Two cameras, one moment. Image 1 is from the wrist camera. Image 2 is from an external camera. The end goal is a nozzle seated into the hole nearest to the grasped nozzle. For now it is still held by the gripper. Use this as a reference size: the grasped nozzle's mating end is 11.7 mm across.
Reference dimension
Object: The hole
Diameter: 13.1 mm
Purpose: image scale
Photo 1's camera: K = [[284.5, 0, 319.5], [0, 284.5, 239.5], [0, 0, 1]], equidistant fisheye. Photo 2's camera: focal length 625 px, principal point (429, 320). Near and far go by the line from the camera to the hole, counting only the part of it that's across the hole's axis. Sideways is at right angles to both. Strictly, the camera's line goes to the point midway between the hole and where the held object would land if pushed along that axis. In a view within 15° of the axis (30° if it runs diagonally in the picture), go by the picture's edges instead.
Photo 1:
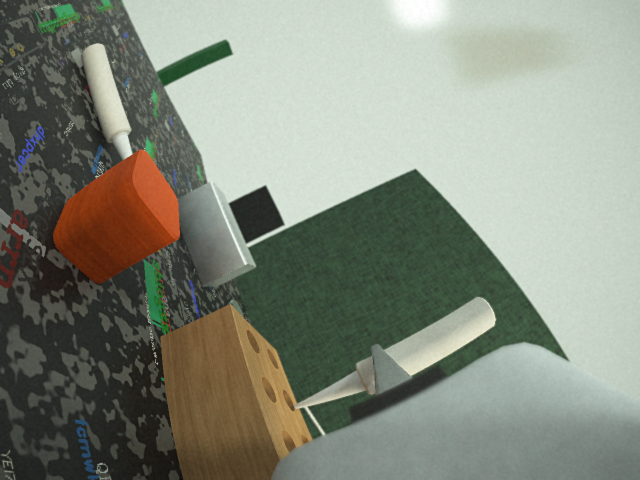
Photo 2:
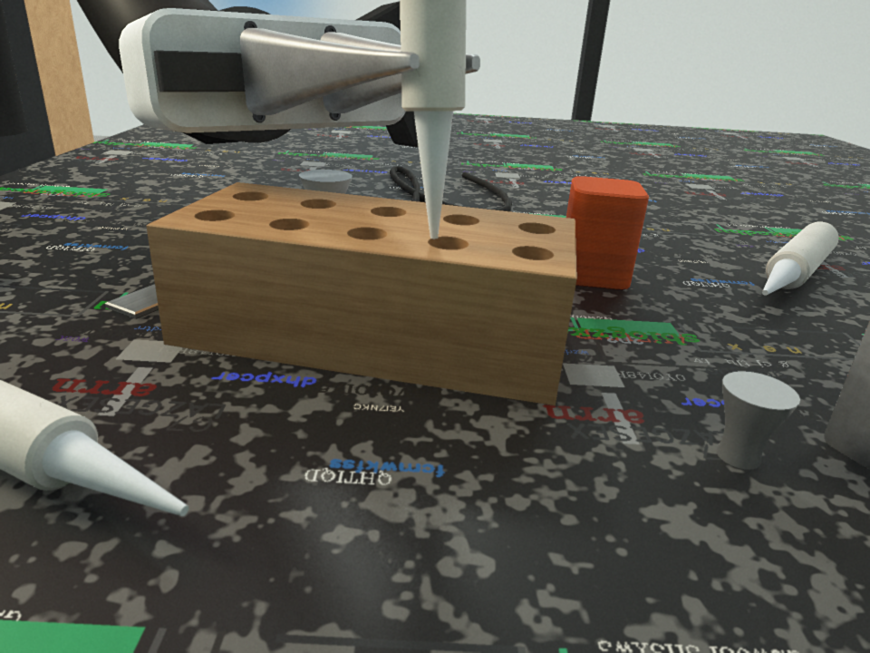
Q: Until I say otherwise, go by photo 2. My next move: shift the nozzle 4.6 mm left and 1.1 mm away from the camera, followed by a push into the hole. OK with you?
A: Not yet. That move goes the wrong way. Swing the nozzle's rear end 4° right and 6° toward the camera, pivoting on its tip. Shift the nozzle 4.6 mm right and 1.1 mm away from the camera. Then guide it straight in.
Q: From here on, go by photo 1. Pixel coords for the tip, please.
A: (295, 406)
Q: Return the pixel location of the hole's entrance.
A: (288, 400)
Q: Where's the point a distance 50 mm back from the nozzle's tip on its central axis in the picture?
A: (383, 369)
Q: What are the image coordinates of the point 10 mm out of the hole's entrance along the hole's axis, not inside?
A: (305, 393)
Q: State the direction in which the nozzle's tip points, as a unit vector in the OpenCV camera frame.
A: [-0.90, 0.44, 0.01]
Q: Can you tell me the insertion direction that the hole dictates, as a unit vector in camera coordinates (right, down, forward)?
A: [-0.89, 0.44, -0.11]
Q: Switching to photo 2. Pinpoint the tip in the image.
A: (434, 237)
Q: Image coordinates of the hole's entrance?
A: (448, 242)
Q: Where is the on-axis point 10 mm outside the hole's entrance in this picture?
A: (450, 212)
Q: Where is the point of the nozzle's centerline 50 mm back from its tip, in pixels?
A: (433, 66)
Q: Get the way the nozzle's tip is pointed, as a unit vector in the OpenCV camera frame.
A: [0.01, 0.94, 0.34]
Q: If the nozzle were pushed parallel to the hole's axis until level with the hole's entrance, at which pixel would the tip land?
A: (433, 243)
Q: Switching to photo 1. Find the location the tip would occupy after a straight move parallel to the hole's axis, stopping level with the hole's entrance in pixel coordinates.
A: (292, 408)
